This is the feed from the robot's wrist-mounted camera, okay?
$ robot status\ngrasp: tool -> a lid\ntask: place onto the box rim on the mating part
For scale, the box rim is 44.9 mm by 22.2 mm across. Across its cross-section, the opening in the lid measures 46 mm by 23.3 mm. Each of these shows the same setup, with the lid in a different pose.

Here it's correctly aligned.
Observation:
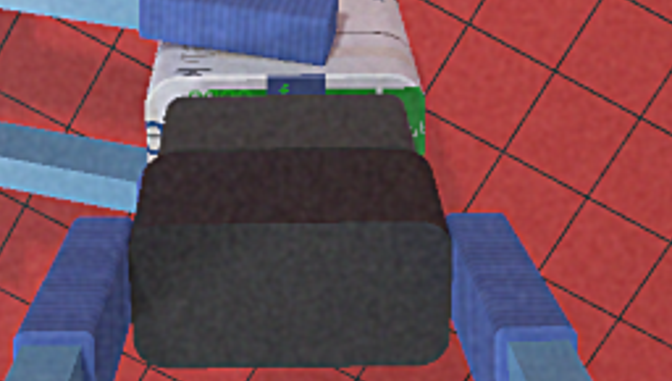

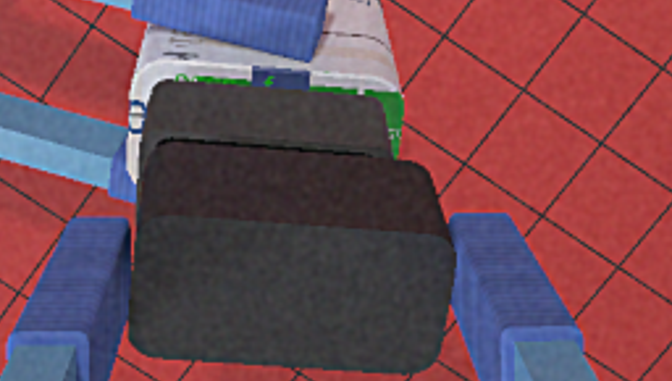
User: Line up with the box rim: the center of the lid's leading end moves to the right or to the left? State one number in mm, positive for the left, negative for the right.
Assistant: 4

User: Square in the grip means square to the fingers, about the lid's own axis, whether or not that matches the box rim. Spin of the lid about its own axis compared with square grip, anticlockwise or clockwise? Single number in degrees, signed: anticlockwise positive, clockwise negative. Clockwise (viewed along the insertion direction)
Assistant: -7

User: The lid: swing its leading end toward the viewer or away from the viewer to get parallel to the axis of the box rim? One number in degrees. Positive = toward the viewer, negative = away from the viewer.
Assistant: -1

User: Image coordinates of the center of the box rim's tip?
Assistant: (263, 193)

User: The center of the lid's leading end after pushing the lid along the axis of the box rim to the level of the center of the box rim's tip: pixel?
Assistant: (284, 189)

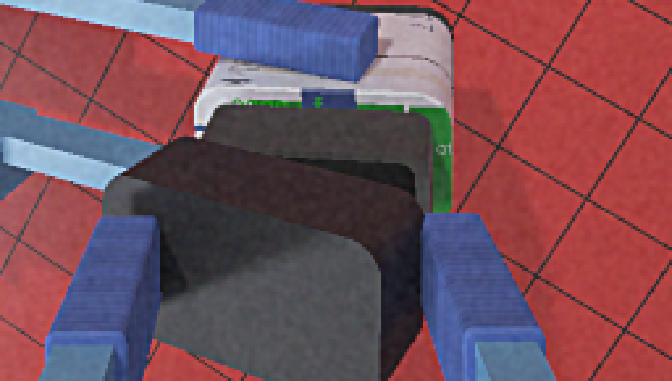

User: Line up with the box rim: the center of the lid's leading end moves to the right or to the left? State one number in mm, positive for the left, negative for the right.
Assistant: -3

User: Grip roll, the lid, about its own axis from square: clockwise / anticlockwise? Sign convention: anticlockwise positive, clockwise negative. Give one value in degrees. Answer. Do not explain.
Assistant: -2

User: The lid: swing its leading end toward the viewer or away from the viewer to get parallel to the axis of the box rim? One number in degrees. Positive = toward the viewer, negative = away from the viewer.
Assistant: 2

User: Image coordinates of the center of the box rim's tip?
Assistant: (309, 206)

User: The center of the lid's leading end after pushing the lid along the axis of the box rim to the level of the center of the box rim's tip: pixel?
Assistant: (303, 174)

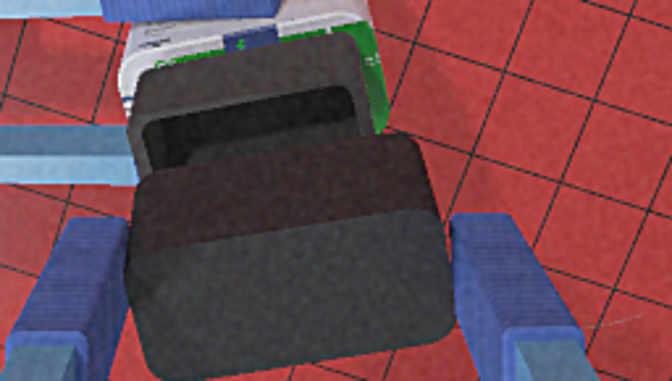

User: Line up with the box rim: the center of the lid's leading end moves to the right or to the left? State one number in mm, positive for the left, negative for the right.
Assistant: 5

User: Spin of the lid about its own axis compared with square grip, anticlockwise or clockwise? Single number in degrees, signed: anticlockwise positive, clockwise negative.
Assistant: 9

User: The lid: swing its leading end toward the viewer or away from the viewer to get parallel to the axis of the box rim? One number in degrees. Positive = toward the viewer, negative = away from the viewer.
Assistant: -3

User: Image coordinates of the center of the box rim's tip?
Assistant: (254, 148)

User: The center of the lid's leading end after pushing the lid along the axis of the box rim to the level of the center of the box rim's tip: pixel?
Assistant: (283, 154)

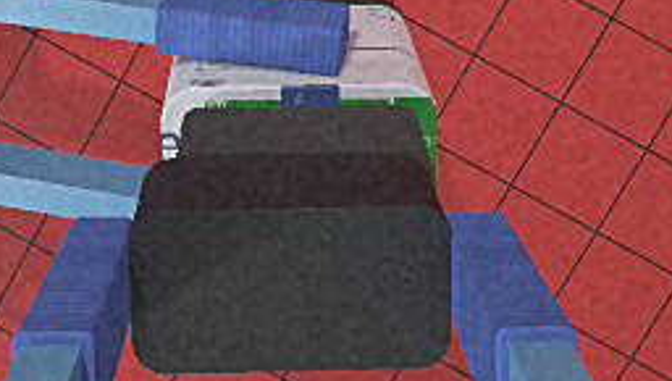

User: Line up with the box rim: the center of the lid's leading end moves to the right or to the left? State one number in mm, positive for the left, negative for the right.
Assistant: -3

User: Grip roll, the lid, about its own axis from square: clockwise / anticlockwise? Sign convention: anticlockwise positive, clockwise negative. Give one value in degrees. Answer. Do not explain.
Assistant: 0

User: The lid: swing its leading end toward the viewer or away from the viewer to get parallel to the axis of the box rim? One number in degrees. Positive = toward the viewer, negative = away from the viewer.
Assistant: 6

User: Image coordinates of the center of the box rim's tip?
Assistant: (303, 210)

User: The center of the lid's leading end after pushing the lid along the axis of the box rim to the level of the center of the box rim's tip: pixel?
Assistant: (286, 210)

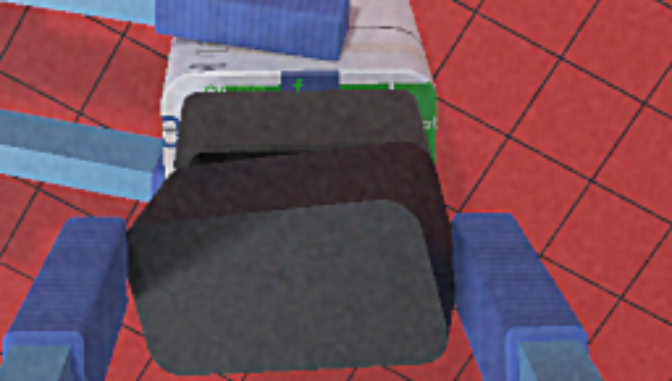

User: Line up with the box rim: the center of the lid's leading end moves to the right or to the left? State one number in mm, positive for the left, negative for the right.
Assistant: 0

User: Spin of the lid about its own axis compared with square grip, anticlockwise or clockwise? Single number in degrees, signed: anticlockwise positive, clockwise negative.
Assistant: 14

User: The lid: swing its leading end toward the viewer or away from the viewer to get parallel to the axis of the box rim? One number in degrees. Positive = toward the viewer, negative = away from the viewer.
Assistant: 8

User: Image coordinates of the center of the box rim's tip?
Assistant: (302, 198)

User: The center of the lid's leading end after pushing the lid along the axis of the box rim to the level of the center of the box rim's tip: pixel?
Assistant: (304, 197)

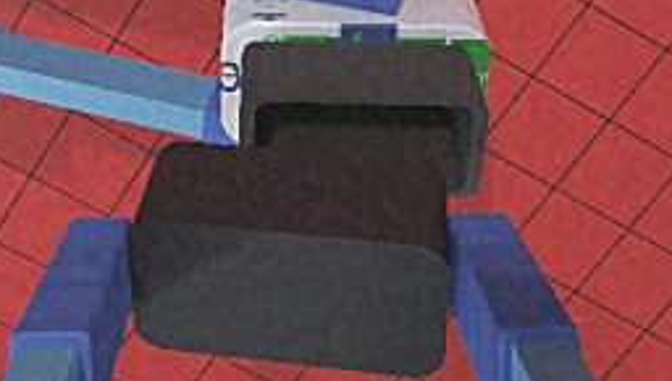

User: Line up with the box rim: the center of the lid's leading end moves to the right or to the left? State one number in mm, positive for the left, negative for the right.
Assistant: -12

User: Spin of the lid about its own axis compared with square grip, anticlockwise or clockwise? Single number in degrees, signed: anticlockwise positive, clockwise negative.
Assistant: 0

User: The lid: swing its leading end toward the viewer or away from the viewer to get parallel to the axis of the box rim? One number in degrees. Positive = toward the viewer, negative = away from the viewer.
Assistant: 2

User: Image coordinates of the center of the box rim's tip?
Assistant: (361, 148)

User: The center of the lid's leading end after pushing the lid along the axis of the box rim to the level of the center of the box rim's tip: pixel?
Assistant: (296, 151)

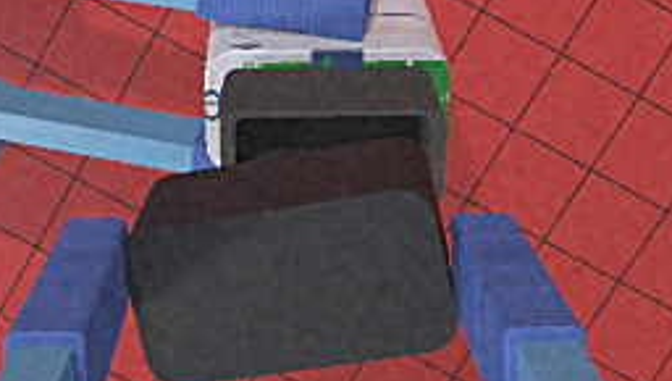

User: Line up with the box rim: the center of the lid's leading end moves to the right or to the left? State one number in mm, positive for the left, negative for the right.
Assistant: -8

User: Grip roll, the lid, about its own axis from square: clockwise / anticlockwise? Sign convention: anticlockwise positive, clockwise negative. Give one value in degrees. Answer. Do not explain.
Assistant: 12

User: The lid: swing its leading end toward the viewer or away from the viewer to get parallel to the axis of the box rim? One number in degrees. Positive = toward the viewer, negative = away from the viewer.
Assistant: 9

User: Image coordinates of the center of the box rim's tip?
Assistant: (332, 159)

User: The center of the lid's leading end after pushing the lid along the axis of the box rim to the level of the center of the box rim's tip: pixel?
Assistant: (291, 130)
